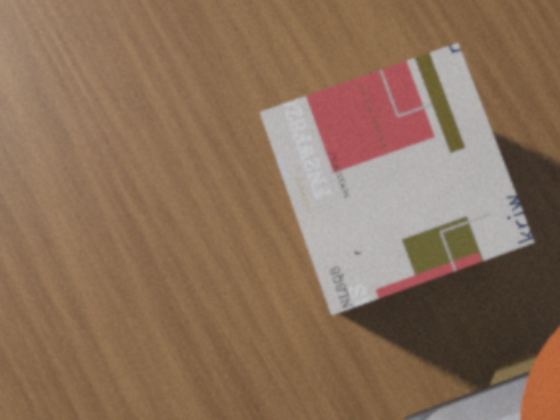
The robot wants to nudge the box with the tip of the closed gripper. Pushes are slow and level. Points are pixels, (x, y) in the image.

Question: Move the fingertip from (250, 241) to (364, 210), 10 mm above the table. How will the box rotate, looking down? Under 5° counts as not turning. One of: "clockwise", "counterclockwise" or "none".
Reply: none
